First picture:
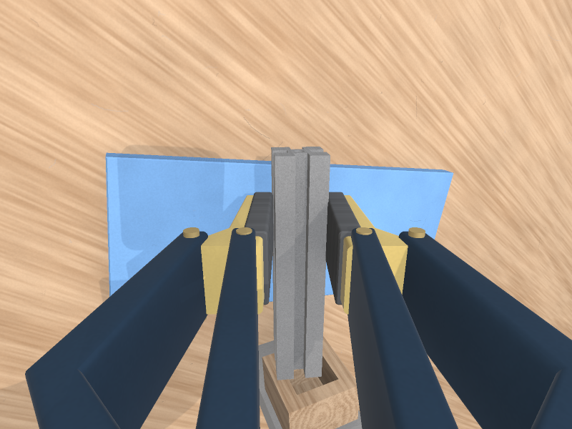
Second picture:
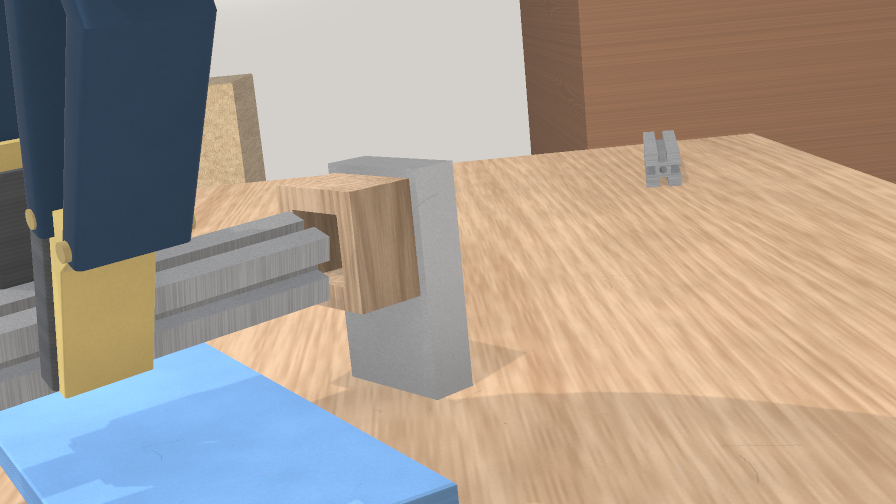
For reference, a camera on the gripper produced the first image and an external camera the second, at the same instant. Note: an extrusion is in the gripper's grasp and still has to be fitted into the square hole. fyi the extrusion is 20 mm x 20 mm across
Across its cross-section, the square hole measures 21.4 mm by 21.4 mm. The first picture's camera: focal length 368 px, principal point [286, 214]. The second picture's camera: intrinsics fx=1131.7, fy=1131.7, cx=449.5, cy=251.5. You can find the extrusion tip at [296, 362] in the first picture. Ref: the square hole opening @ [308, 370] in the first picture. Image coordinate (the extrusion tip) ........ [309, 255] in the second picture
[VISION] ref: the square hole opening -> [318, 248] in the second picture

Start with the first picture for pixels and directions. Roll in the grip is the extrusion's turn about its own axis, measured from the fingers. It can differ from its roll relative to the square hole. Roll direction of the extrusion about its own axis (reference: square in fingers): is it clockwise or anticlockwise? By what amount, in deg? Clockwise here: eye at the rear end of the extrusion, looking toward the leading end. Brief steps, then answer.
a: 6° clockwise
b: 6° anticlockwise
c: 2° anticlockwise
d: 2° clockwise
Across its leading end, its midline runs from [275, 364] to [317, 361]
Square in the fingers, that would run from [275, 362] to [317, 362]
So it's rolled about 6° anticlockwise
So: b

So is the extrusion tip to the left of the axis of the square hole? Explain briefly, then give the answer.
Leading end at [296, 362], square hole at [308, 370]
Gap along the axis ≈ 7.7 mm
Pushed straight in, it lands at [297, 374]
Its miss has a component of 11.4 px to the left
Scale that way ≈ 2.07 px/mm
Offset = 11.4 / 2.07 = 5.5 mm
So: Yes

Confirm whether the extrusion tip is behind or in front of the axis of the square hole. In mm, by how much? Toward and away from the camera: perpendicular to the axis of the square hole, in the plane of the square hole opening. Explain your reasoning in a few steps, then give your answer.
The first picture: leading end at [296, 362], square hole at [308, 370]
The second picture: leading end at [309, 255], square hole at [318, 248]
Let g be the gap along the axis, d the offset away from the first picture's camera, and s the offset to the right in the first picture
s ≈ -5.5 mm
In the first picture it looks 3.4 mm out along the axis: 0.69 g + 0.72 d + 0.01 s = 3.4
In the second picture it looks 1.3 mm across the axis (down is positive): 0.8 d - 0.61 s = 1.3
Solving: g = 7.7 mm, d = -2.6 mm
So: In front, 2.6 mm

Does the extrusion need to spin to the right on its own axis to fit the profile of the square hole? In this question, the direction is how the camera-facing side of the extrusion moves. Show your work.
Across its leading end, its midline runs from [275, 364] to [317, 361]
Matched to the square hole, that would run from [276, 368] to [315, 356]
So it's rolled about 16° to the left
So: Yes

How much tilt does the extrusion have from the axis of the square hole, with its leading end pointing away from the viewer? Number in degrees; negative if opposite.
-4

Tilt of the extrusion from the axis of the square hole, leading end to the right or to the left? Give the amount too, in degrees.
Left, 2°

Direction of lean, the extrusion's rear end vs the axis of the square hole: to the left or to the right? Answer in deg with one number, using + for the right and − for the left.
2
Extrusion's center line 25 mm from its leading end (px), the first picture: [297, 317]
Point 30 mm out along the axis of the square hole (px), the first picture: [306, 320]
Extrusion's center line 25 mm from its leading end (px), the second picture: [231, 278]
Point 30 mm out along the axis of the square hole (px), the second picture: [230, 271]
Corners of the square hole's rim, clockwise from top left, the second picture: [292, 209], [336, 214], [344, 287], [300, 279]
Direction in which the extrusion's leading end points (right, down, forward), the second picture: [0.76, -0.25, 0.60]
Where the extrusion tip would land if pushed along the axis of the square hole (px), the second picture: [330, 249]
